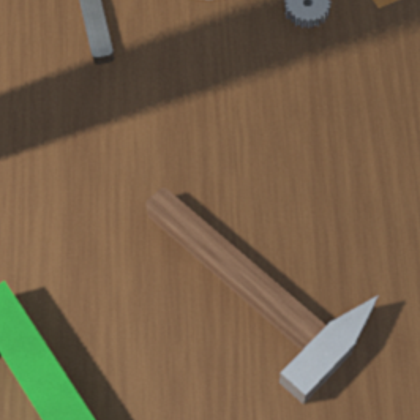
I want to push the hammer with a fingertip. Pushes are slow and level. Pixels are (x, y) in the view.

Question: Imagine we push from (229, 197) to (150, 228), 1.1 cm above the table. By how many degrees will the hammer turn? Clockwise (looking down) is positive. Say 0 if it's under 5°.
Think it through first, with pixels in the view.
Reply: In the view, it goes mostly left.
The center of mass is at (316, 343).
The push's line passes above the center of mass.
Pushing left, above the center of mass, turns it counterclockwise.
Answer: -15
